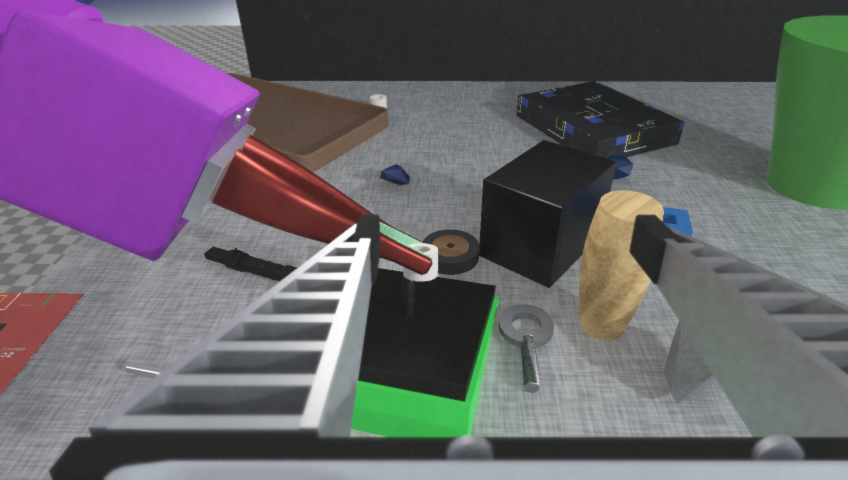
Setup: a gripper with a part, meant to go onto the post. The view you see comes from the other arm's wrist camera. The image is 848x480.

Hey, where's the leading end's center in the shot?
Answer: (420, 274)
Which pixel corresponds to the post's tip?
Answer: (409, 277)
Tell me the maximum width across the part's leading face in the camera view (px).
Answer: 34
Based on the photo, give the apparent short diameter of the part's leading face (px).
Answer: 13
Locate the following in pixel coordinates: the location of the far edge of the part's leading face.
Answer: (420, 268)
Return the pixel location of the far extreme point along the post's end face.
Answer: (409, 274)
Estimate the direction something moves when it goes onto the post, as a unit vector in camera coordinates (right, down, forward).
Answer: [-0.05, 0.94, 0.35]
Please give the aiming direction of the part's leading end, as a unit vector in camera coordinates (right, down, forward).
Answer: [-0.01, 0.95, 0.32]
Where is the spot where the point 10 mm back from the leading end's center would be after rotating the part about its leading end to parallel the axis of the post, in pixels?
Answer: (421, 256)
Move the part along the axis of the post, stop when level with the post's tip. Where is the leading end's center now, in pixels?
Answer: (420, 278)
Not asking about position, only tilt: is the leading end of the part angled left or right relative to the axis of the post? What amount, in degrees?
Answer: 3° right
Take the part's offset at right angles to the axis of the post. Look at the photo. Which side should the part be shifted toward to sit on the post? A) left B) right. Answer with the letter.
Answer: A
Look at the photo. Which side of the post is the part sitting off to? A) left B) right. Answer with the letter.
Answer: B
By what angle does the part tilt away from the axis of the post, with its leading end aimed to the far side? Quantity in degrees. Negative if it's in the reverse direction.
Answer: -2
